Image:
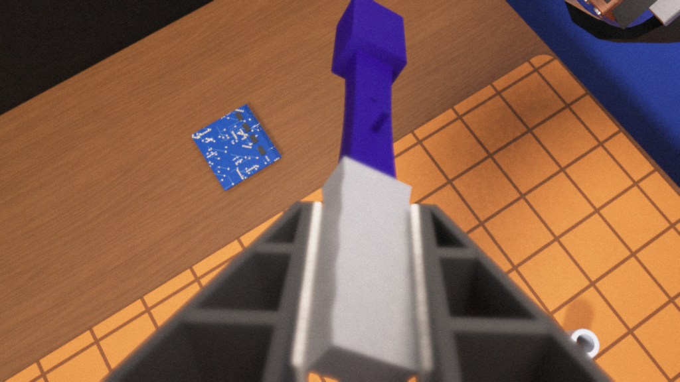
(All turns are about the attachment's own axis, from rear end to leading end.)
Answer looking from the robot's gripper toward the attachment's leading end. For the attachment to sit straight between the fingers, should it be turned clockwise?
no

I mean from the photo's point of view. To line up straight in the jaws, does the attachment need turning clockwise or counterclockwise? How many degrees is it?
counterclockwise, 29°

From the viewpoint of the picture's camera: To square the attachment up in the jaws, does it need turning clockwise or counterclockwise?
counterclockwise

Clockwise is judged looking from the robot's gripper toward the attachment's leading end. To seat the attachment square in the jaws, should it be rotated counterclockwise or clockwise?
counterclockwise
